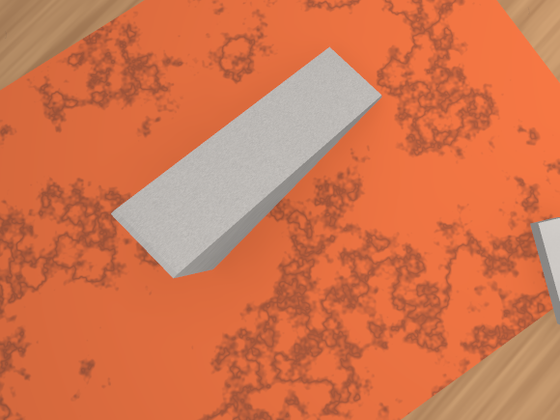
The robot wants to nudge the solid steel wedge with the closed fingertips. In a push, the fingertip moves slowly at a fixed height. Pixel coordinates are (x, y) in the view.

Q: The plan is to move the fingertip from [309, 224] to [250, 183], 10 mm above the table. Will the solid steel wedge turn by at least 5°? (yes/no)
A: no
